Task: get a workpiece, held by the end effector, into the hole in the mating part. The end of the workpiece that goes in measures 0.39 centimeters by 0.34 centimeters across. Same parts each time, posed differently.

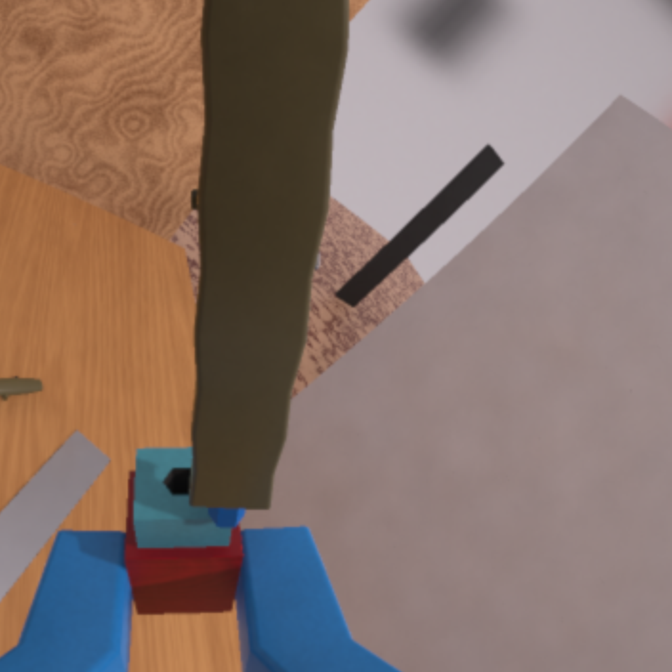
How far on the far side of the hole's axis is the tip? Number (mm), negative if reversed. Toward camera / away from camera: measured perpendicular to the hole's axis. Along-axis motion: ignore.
-4.4

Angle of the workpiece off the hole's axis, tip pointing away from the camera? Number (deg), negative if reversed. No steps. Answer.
-2

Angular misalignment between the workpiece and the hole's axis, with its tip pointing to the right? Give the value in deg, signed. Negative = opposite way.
-1

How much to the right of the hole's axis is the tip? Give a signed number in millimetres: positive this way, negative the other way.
5.0

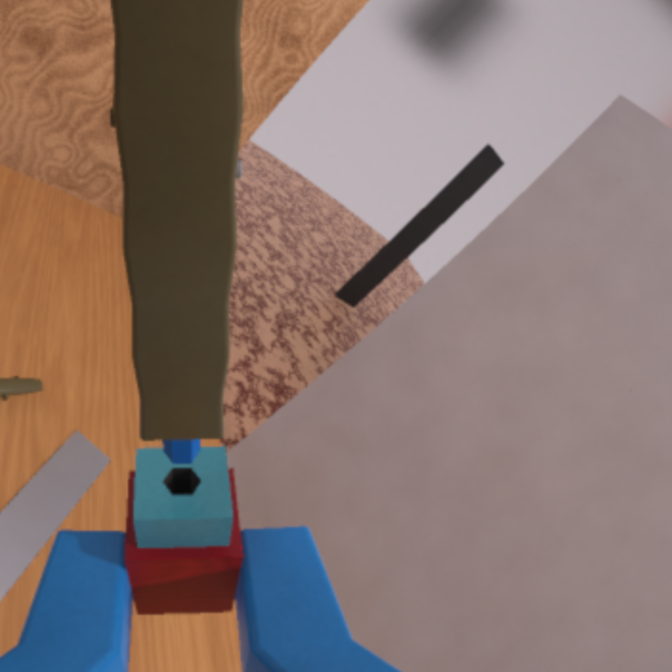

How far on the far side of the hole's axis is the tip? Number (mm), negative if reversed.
0.0

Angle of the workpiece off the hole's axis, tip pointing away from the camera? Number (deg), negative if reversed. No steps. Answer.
0

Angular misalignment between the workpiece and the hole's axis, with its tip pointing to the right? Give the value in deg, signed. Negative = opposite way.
0

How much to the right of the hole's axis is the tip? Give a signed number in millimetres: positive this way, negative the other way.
0.0

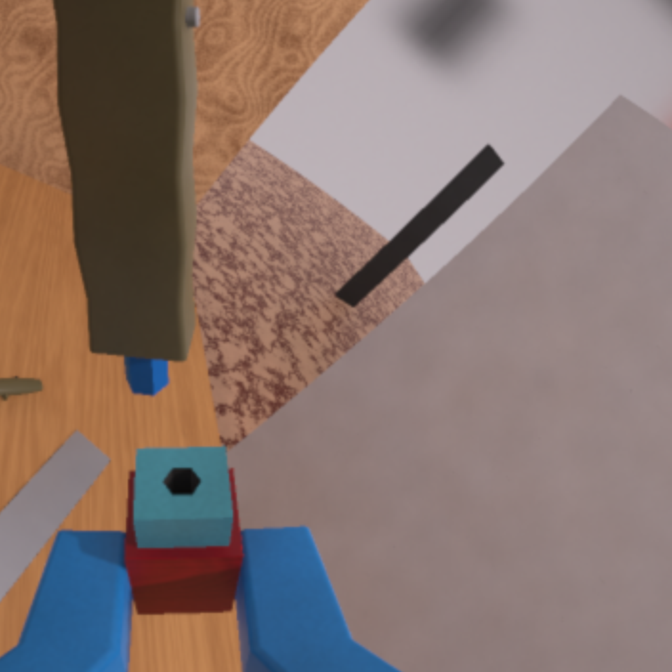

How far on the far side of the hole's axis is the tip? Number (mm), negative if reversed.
-0.5

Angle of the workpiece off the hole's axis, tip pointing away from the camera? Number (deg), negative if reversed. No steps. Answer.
0

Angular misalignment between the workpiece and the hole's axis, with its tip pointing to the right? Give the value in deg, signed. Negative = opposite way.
0

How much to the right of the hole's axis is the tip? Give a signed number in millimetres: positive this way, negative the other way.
-3.0

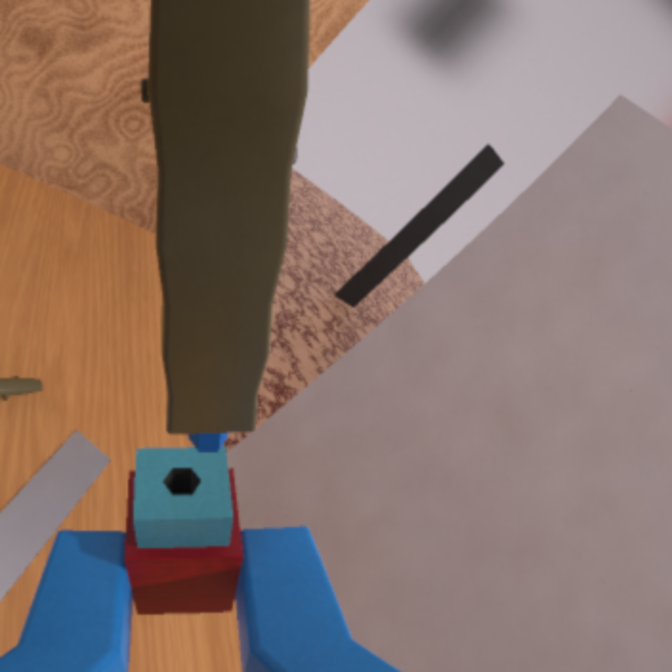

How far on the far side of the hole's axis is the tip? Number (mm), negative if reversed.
-0.7

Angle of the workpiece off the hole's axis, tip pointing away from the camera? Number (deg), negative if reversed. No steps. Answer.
8

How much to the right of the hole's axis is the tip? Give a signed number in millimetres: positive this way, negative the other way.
2.6

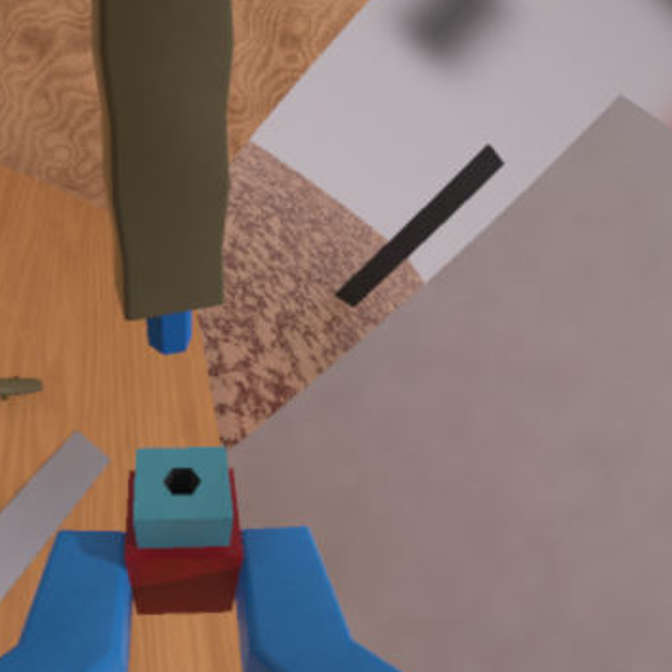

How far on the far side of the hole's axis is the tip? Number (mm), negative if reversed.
0.7

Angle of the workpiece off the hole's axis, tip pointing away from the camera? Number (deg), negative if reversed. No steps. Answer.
3

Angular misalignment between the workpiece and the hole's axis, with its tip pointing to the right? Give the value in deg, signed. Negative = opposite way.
0

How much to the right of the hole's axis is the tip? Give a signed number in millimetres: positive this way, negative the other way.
-0.9

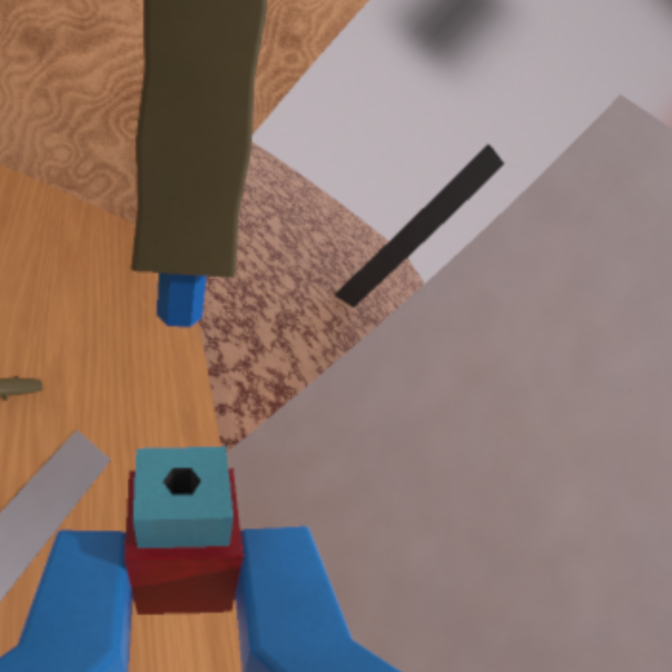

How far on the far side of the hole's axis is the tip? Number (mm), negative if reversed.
1.1

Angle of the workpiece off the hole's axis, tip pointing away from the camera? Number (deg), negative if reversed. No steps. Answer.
-6

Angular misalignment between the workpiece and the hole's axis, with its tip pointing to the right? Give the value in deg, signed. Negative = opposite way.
-5

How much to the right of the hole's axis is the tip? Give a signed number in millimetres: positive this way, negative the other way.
-0.1
